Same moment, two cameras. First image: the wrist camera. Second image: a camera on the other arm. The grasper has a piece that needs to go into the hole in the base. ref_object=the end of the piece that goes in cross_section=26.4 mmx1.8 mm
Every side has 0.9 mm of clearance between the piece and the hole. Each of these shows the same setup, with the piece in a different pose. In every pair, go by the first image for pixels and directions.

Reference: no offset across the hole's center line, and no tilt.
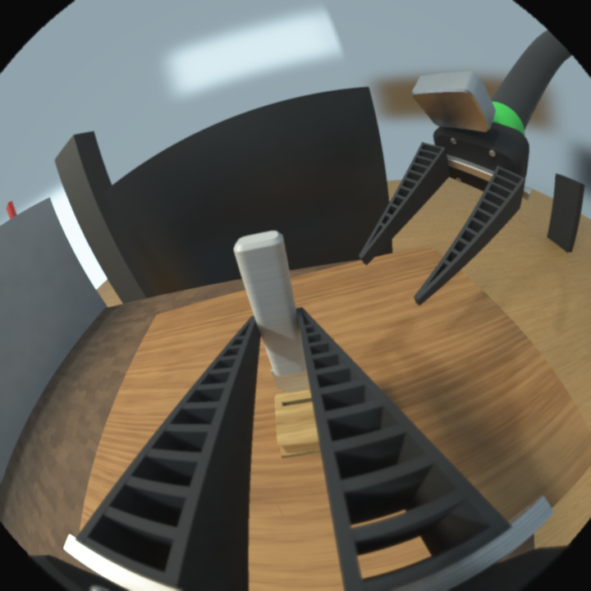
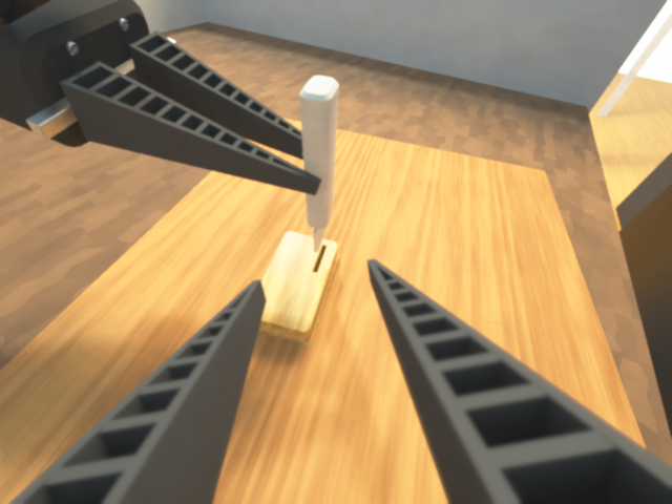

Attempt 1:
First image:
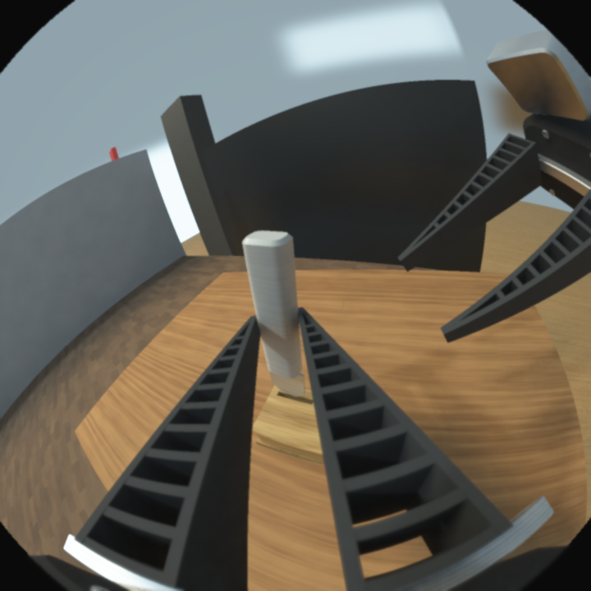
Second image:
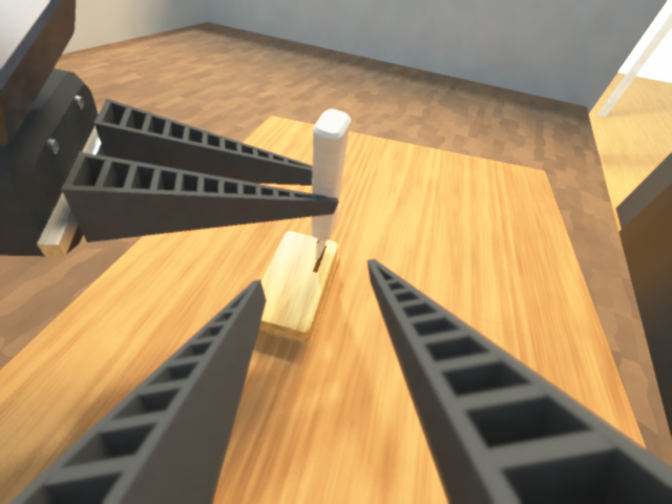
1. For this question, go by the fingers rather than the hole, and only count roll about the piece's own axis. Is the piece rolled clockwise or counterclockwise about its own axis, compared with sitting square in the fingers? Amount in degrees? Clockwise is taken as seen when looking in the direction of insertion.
Clockwise, 32 degrees
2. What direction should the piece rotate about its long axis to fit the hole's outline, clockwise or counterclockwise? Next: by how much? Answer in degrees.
Counterclockwise, 5 degrees
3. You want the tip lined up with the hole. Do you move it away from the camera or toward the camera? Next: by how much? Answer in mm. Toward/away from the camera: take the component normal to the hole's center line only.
Toward, 2.9 mm
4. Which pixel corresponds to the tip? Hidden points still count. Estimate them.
[289, 393]
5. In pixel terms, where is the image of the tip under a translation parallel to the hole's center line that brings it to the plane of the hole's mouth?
[290, 395]
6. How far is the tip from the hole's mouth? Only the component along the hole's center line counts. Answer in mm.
3.3 mm

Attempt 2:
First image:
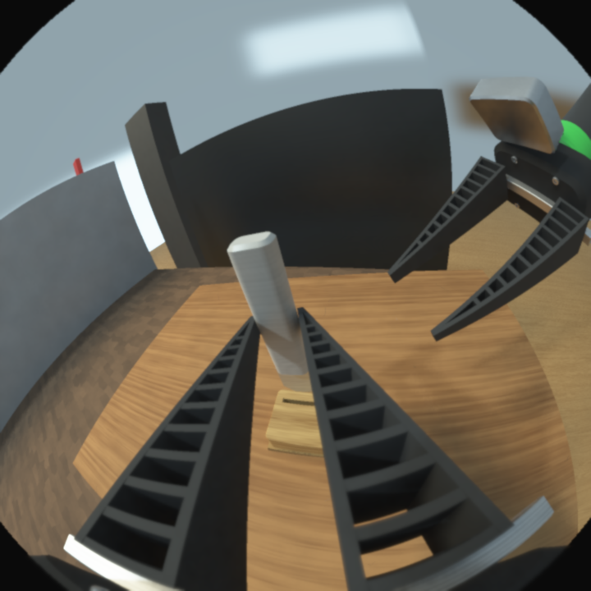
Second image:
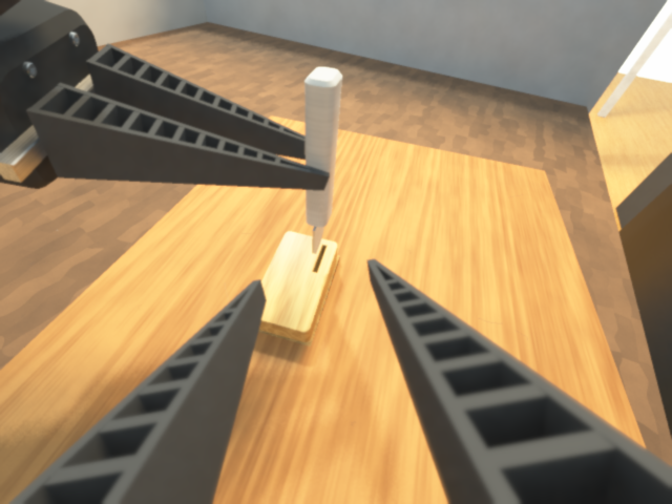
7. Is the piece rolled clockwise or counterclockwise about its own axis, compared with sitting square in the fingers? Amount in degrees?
Clockwise, 17 degrees
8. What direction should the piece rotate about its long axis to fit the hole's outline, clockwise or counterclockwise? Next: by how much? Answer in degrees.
Clockwise, 1 degree
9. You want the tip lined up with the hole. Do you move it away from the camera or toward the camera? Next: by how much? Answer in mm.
Away, 1.8 mm
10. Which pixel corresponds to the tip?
[303, 391]
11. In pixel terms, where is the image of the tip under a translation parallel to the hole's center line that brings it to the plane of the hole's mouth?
[305, 402]
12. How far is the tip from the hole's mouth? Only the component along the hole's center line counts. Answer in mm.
19.5 mm
